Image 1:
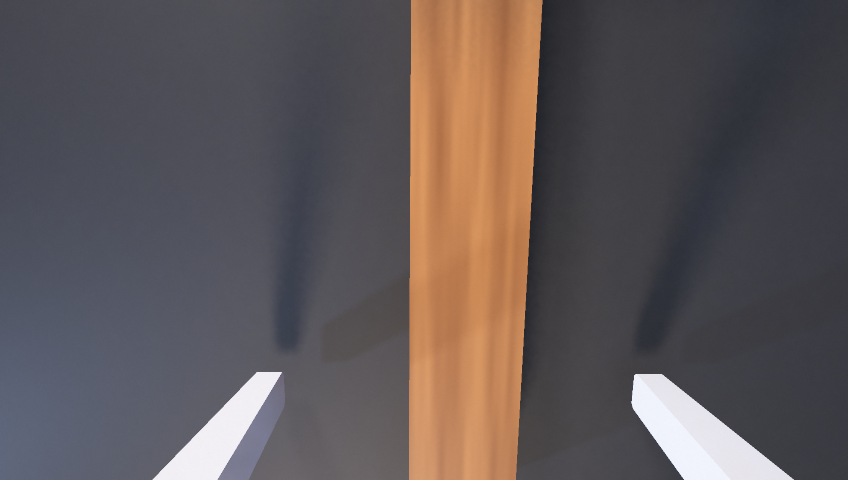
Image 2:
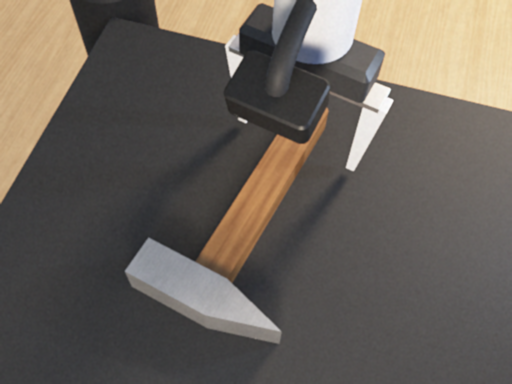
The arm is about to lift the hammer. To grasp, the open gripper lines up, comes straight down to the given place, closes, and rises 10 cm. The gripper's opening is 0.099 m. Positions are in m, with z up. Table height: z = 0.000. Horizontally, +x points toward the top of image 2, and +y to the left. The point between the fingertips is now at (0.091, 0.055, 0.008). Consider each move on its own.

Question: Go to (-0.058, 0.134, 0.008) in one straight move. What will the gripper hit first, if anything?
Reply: The hammer

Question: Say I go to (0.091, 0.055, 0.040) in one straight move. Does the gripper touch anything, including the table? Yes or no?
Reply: No
